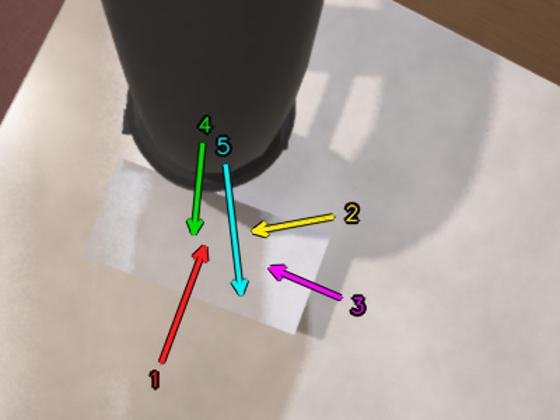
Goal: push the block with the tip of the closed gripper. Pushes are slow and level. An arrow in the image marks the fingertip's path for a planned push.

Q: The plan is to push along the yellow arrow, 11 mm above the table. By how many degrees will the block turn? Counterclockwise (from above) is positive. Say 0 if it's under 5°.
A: -14
